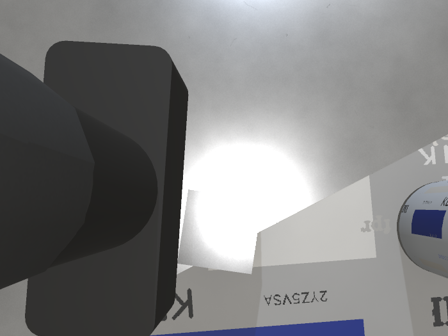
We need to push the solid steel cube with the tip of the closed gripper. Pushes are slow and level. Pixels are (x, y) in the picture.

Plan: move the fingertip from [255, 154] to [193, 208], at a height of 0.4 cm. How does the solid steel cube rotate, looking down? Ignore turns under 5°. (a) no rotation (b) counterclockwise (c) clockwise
b
